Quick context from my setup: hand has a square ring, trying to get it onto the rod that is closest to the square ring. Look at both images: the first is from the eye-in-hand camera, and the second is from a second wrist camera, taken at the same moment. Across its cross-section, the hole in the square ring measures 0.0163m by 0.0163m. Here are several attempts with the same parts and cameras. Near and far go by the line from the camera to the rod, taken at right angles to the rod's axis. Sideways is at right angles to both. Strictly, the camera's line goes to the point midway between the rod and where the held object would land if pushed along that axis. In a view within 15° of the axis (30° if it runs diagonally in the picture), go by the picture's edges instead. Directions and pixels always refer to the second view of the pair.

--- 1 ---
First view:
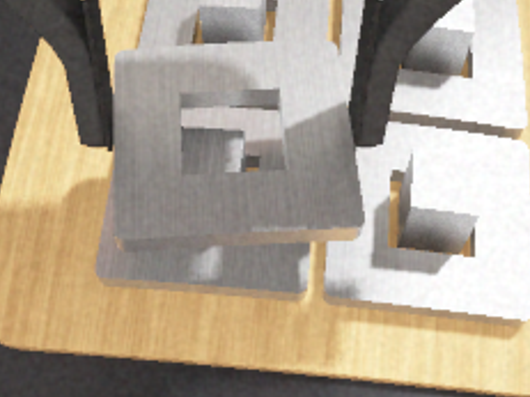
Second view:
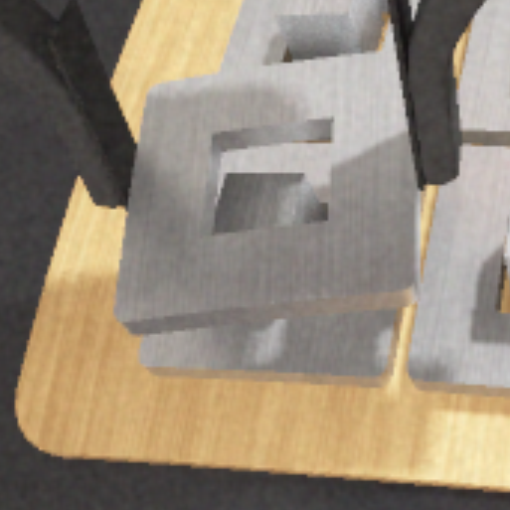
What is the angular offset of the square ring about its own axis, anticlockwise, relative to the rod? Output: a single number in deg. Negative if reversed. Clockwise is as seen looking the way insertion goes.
10
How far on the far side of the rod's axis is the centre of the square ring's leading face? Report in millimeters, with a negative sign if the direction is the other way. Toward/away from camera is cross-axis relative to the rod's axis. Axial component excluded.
-3
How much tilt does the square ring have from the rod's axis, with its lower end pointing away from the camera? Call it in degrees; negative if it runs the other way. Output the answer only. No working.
-1
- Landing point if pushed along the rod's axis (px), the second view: [286, 211]

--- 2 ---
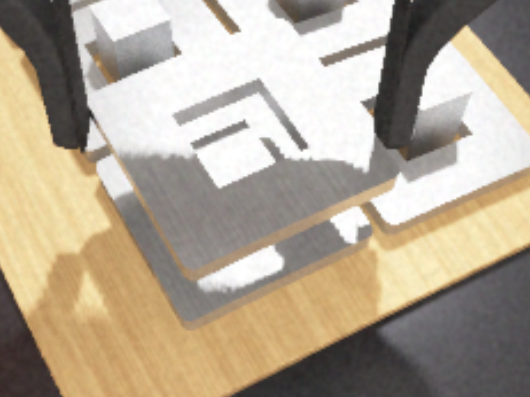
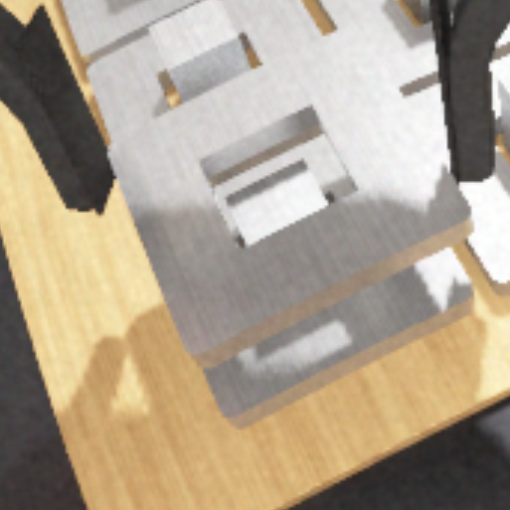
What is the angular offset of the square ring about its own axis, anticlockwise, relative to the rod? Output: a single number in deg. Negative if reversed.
0
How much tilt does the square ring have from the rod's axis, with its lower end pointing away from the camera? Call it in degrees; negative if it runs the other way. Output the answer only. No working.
2
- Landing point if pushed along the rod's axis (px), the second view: [289, 204]
